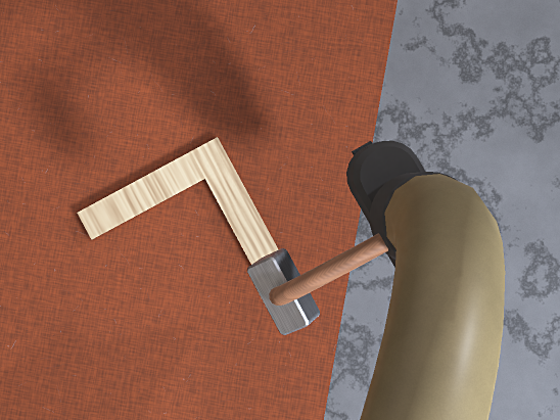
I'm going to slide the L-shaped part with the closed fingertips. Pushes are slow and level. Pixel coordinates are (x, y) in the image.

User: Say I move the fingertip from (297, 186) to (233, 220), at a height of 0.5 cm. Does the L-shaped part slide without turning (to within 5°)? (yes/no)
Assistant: no

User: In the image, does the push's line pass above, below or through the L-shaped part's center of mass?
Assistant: Below it

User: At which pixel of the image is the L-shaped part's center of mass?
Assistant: (197, 206)
